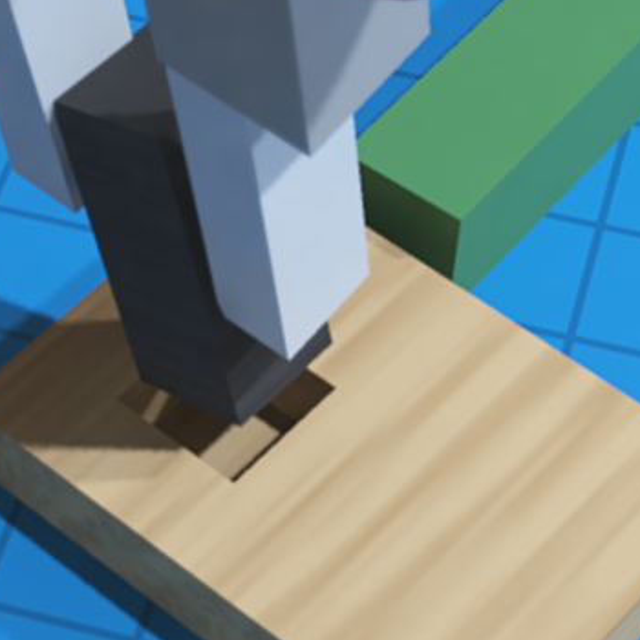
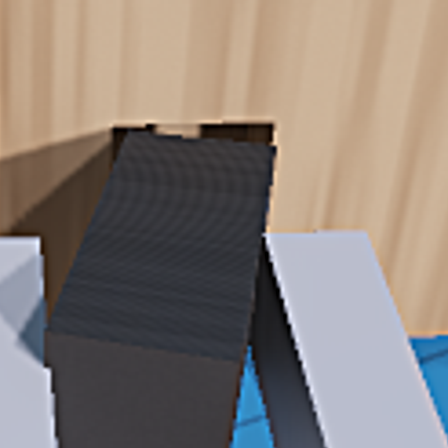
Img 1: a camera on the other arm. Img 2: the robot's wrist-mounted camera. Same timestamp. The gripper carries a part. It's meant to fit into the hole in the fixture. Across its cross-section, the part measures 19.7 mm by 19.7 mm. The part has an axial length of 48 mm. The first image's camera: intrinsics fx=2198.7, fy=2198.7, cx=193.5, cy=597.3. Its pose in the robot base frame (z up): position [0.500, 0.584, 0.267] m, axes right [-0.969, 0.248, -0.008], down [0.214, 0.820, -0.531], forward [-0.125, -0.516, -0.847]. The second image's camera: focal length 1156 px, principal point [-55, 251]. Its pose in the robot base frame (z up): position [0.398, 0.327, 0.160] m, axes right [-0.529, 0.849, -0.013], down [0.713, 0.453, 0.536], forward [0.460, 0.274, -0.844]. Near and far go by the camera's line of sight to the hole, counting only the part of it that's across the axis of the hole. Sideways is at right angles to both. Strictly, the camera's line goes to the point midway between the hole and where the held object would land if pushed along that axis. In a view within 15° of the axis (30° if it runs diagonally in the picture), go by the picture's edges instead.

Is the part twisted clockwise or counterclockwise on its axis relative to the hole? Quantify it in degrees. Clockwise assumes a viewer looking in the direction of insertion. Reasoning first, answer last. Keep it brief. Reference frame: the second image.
Across its tip, its midline runs from [124, 192] to [268, 210]
Matched to the hole, that would run from [124, 192] to [268, 210]
So it's rolled about 0°
So: 0°
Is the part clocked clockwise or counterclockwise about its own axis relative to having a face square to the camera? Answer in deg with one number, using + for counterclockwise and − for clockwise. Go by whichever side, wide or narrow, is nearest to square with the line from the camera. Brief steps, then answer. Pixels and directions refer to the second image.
Across its tip, its midline runs from [124, 192] to [268, 210]
Square to the camera, that would run from [126, 183] to [266, 220]
So it's rolled about 9° counterclockwise
So: +9
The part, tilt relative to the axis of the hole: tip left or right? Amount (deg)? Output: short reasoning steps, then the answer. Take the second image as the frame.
Tip at [195, 201]
30 mm back along its center line: [161, 324]
If it were straight, that would be at [239, 330]
The difference has a component of 71.6 px left
At about 8.69 px/mm, that's 71.6 / 8.69 = 8.2 mm
Its tail end leans asin(8.2 / 30) = 16° that way, so its tip points right
So: Right, 16°
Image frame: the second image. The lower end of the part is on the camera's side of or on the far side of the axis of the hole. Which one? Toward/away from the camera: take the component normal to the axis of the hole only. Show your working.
The second image: tip at [195, 201], hole at [187, 194]
The first image: tip at [236, 362], hole at [226, 393]
Let g be the gap along the axis, d the offset away from the second image's camera, and s the offset to the right in the second image
s ≈ 0.8 mm
In the second image it looks 1.3 mm out along the axis: 0.52 g + 0.85 d = 1.3
In the first image it looks 4.4 mm out along the axis: 0.61 g - 0.74 d - 0.28 s = 4.4
Solving: g = 5.4 mm, d = -1.8 mm
So: Camera's side
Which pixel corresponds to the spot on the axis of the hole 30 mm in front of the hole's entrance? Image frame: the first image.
[227, 254]
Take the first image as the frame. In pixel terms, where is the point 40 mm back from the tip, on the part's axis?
[170, 129]
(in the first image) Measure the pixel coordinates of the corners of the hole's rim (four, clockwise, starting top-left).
[116, 398], [219, 307], [336, 387], [233, 483]
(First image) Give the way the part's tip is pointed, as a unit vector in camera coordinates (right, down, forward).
[0.22, 0.68, 0.70]
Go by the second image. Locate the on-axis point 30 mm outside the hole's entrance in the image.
[227, 316]
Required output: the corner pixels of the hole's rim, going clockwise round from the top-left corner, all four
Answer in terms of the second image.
[112, 125], [275, 121], [257, 258], [105, 261]
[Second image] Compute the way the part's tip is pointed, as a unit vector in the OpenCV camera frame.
[0.31, -0.51, 0.80]
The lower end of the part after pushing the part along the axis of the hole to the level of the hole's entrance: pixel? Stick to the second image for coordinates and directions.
[189, 182]
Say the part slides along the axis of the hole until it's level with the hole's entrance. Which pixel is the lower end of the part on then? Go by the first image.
[235, 385]
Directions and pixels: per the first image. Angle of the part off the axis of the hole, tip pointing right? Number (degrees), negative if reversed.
+13
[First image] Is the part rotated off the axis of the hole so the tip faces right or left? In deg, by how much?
Right, 13°
